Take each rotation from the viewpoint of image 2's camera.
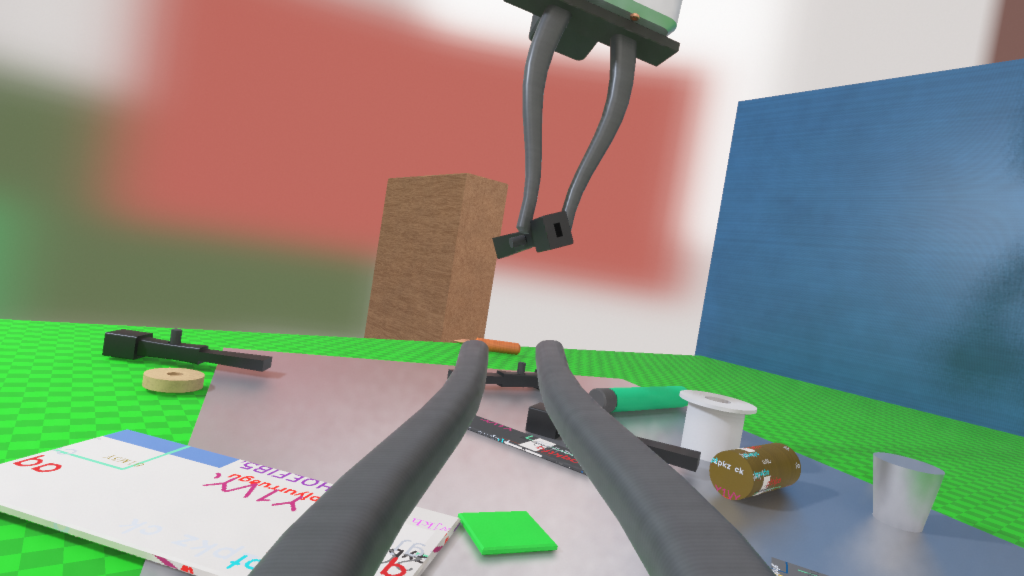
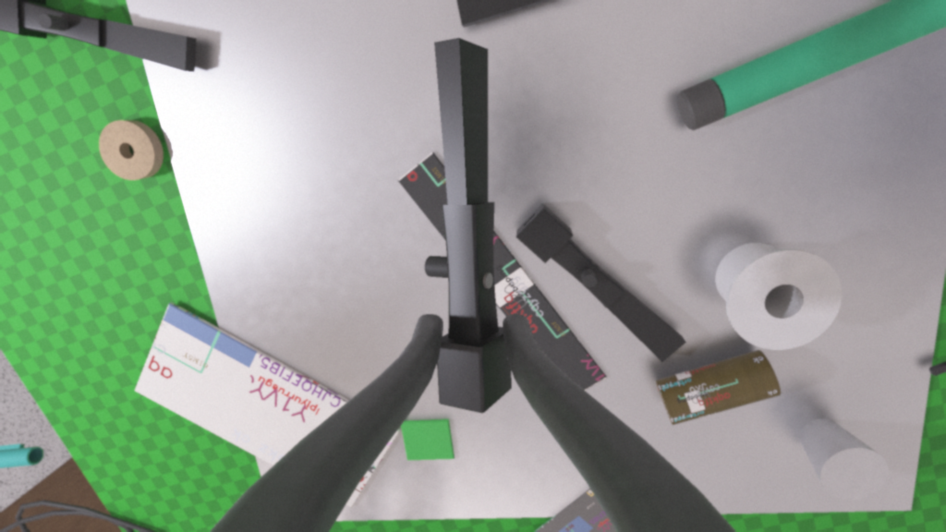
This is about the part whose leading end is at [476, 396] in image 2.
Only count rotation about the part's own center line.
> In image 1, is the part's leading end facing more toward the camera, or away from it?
toward
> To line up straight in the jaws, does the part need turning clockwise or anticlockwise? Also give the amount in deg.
29.2° anticlockwise
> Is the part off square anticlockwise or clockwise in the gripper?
clockwise
